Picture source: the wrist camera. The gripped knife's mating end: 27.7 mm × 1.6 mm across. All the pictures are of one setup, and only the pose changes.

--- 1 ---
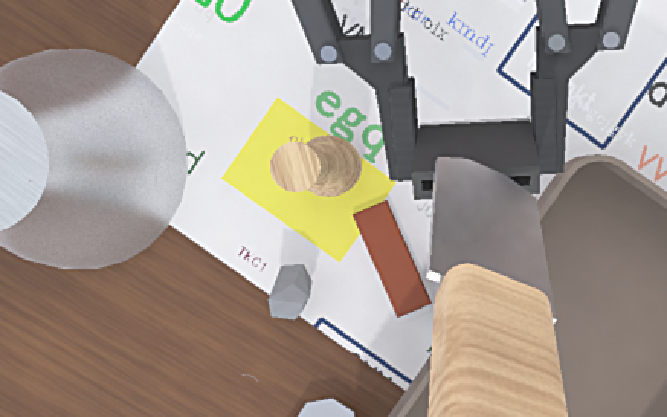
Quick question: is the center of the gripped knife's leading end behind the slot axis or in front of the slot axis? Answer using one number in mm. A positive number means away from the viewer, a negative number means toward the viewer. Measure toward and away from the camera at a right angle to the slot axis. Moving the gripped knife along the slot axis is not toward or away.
-4.3
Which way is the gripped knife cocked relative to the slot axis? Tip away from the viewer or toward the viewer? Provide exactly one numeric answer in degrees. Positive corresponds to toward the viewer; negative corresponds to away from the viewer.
+2
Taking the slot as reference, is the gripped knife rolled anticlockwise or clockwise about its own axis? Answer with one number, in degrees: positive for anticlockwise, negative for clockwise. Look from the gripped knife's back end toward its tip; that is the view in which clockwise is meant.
-27
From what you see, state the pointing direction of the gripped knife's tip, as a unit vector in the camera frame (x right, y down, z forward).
[-0.03, -0.46, 0.89]

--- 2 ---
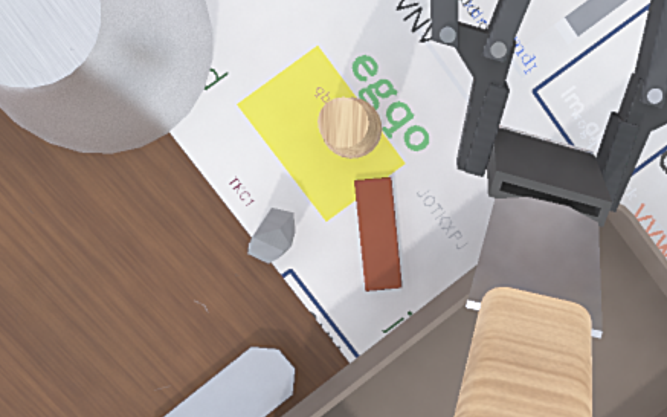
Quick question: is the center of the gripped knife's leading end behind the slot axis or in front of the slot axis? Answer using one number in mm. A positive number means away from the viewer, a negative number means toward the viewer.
-3.1
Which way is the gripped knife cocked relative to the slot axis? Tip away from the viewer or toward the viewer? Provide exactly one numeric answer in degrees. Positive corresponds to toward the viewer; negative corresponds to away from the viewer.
-3
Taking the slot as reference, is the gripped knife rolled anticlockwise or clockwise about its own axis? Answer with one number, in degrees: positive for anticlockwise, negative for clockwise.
+5
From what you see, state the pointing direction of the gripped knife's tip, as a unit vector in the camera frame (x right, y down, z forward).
[0.09, -0.39, 0.92]

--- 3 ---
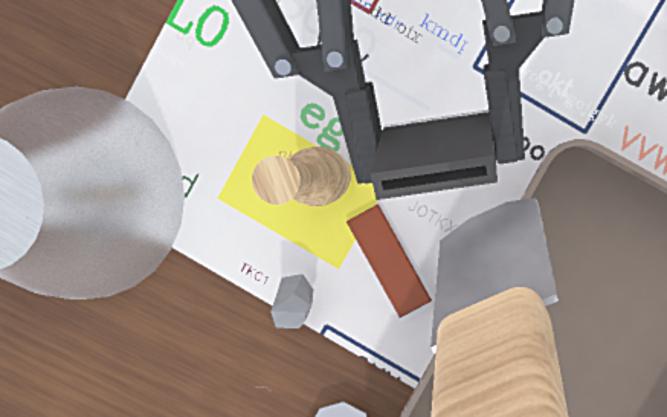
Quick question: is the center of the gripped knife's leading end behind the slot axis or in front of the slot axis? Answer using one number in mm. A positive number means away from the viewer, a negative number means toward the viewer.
+6.4
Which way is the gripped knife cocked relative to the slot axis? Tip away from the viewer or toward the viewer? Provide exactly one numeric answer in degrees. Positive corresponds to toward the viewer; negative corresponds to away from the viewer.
-3
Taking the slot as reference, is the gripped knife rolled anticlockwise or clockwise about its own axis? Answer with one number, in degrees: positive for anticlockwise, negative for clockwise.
+16
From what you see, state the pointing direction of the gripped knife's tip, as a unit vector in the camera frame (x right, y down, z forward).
[-0.02, -0.37, 0.93]

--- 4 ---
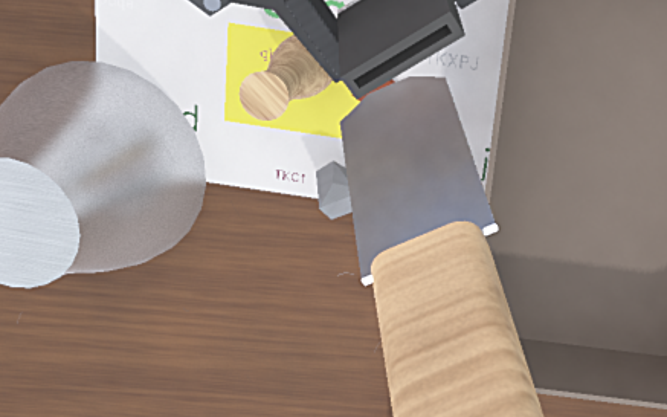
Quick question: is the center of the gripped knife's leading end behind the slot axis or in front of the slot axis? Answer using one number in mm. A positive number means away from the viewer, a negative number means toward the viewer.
-0.7
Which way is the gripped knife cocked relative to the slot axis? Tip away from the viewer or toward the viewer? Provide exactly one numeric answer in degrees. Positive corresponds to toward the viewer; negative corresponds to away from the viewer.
+1
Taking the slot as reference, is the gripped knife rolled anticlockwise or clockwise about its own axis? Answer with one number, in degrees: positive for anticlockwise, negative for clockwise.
-9
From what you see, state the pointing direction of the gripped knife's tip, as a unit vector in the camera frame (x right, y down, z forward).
[-0.20, -0.61, 0.77]

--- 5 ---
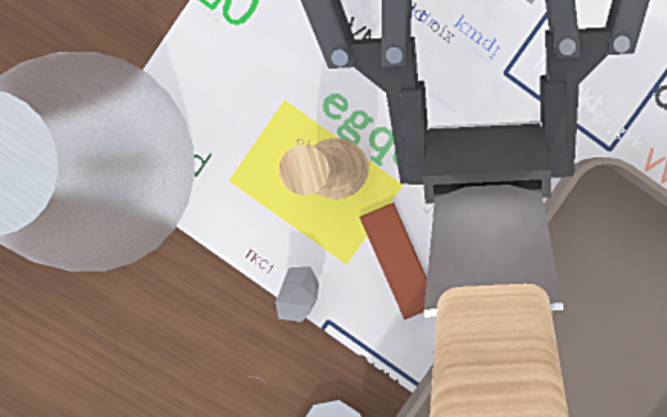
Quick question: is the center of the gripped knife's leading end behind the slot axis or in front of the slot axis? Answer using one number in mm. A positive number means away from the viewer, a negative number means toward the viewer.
0.0
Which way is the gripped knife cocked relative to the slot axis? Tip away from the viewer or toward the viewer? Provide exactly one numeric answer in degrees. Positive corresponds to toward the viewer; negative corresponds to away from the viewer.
0
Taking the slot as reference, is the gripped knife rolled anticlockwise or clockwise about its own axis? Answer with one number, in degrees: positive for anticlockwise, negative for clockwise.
0
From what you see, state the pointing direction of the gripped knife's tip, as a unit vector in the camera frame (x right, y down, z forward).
[-0.02, -0.42, 0.91]

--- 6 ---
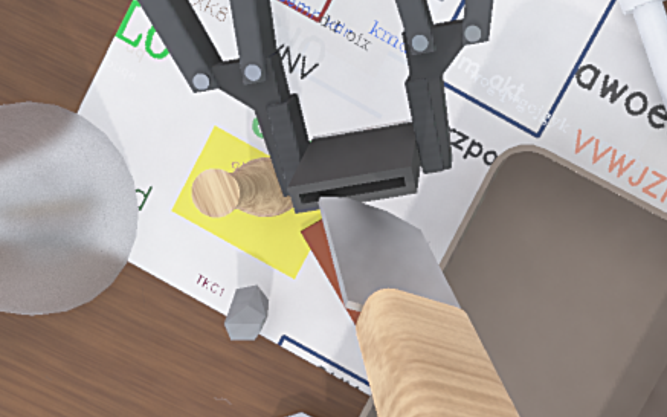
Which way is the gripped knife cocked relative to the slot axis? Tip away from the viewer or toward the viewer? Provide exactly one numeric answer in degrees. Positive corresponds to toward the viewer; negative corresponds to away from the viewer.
-6
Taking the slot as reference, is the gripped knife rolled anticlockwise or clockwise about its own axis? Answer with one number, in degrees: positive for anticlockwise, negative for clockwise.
-35
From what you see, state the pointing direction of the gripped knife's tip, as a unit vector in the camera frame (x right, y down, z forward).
[-0.26, -0.38, 0.89]
